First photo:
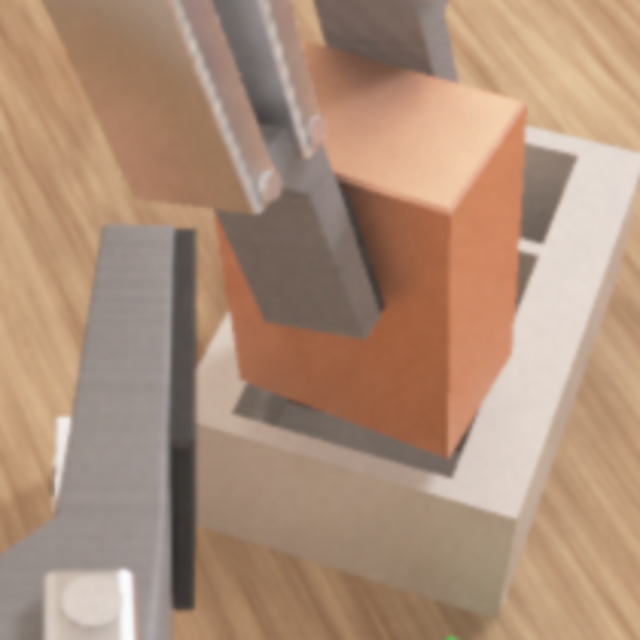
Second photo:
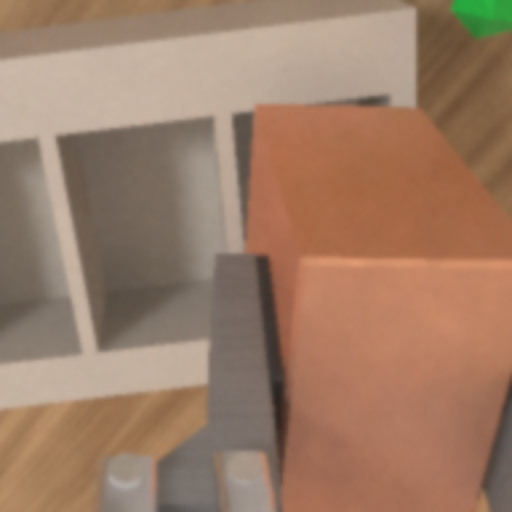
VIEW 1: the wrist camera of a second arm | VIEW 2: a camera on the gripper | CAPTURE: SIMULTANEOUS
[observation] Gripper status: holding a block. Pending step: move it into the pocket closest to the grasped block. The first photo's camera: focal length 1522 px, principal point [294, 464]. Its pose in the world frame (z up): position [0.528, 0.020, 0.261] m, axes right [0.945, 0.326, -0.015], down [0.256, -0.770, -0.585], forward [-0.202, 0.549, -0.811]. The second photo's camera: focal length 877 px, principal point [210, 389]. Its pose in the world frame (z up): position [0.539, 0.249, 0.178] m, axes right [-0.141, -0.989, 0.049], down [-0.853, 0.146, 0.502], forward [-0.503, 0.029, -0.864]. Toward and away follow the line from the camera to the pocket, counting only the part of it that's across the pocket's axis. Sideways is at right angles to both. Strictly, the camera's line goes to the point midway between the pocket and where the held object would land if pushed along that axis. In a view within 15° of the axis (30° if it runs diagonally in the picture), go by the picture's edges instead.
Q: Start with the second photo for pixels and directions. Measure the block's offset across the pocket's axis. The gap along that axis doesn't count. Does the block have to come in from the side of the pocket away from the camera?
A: No
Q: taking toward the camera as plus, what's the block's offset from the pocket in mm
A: +2.2 mm
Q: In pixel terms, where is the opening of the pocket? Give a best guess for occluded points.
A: [317, 222]
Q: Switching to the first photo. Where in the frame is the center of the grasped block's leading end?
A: [376, 369]
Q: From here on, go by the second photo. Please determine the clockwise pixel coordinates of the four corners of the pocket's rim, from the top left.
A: [231, 113], [391, 93], [392, 317], [252, 334]
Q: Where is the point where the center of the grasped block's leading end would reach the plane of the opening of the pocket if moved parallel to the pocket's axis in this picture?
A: [316, 211]
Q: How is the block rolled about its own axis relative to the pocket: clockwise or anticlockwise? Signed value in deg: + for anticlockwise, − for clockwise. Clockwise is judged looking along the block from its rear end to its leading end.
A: -8
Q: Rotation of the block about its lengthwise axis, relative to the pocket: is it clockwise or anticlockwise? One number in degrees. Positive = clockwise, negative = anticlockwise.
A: 8
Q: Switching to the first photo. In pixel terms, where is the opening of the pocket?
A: [364, 390]
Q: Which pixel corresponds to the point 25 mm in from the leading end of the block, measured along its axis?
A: [372, 289]
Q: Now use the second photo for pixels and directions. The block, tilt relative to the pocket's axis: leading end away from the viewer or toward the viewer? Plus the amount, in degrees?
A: 3° toward
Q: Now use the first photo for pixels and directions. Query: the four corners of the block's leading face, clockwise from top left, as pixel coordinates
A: [312, 289], [507, 357], [446, 457], [244, 380]
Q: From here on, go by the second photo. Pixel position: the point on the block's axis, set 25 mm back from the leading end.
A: [342, 278]
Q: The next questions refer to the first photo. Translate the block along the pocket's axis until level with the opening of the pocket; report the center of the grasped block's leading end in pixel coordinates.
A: [374, 393]
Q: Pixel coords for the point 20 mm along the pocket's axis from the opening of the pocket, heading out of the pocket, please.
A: [367, 331]
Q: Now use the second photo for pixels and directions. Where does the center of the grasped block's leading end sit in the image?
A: [322, 224]
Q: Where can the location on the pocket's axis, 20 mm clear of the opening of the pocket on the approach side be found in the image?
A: [332, 255]
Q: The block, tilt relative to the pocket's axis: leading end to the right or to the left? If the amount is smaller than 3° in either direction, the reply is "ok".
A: ok
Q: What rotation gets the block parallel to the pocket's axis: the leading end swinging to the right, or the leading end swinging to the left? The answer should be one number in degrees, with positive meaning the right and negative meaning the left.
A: -2
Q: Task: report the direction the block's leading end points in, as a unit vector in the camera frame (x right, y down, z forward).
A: [-0.04, -0.56, 0.83]
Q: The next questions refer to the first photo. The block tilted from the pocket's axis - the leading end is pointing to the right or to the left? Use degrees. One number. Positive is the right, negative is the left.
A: 3
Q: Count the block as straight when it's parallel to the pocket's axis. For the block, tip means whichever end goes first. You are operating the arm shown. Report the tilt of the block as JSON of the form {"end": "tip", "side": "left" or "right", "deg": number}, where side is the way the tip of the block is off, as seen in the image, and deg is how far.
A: {"end": "tip", "side": "right", "deg": 3}
